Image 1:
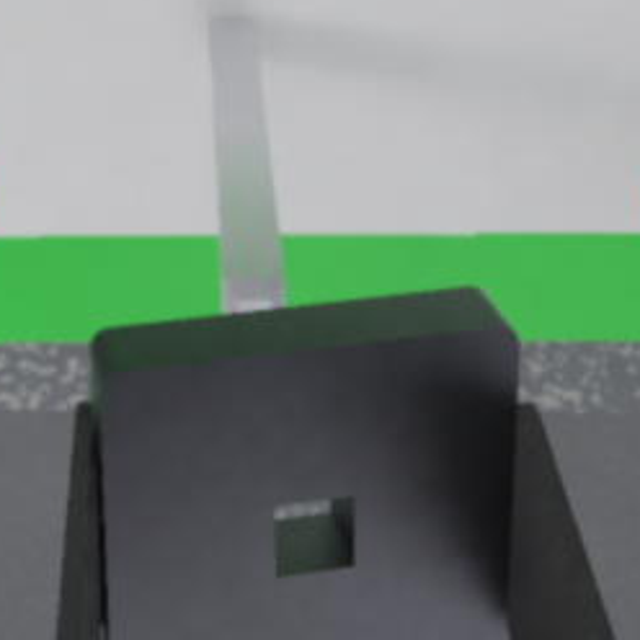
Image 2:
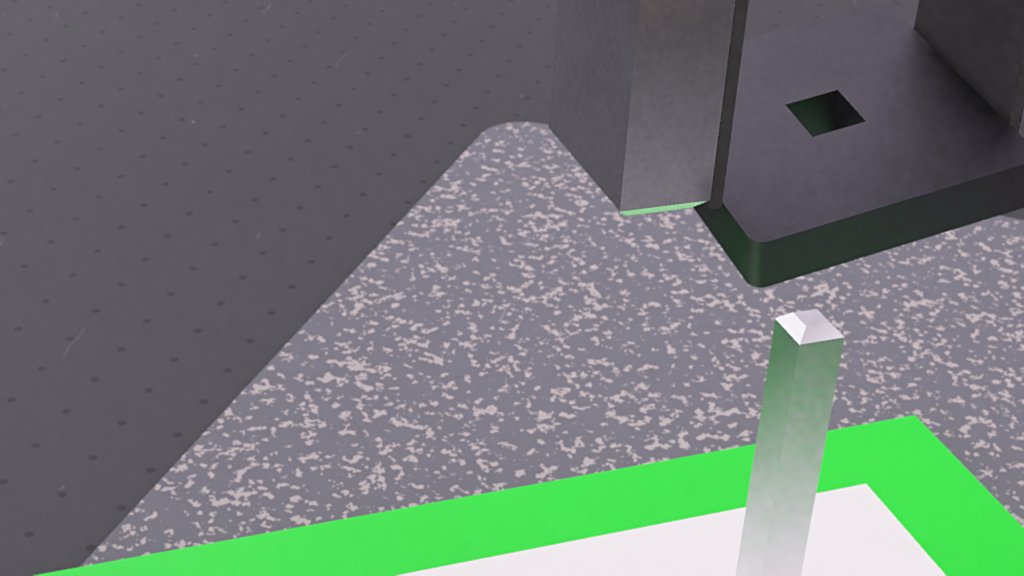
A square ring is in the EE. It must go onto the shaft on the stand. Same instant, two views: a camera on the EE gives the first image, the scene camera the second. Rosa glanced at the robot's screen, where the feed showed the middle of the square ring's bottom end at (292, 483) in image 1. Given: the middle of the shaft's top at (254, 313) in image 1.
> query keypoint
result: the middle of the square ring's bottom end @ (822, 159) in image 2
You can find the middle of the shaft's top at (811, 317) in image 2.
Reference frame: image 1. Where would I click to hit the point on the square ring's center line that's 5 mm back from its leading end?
(308, 520)

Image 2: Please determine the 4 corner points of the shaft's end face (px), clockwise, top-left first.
(792, 312), (816, 308), (829, 322), (806, 326)

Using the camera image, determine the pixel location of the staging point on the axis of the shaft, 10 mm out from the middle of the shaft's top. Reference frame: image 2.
(822, 249)

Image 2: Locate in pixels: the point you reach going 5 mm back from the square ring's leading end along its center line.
(824, 126)

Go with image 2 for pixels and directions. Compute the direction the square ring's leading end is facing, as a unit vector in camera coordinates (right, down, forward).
[0.08, 0.74, 0.67]

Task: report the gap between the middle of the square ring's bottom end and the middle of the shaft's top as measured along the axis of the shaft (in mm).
22.8

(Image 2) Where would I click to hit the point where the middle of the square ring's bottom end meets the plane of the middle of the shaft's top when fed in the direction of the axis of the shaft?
(796, 319)

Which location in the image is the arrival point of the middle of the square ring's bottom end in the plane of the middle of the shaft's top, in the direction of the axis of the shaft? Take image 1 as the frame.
(275, 314)

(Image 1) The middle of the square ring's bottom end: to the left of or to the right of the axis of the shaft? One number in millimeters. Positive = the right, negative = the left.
2.1

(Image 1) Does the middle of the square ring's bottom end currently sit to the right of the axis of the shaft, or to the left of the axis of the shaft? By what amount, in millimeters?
2.1 mm right

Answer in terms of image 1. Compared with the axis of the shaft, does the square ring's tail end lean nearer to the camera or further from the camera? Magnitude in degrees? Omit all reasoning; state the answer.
8 degrees nearer

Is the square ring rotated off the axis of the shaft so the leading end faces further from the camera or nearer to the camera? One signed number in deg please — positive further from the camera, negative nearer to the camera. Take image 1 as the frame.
8

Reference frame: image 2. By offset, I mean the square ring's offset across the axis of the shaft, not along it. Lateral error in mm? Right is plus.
-1.9 mm

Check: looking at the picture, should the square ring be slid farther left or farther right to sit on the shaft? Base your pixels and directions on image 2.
Farther right
